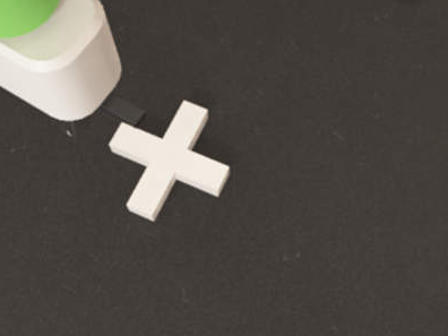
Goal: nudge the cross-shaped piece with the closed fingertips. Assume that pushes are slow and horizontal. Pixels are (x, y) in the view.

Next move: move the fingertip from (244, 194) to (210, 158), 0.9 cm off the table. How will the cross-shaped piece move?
It slides, and turns counterclockwise by about 10° (seen from above).
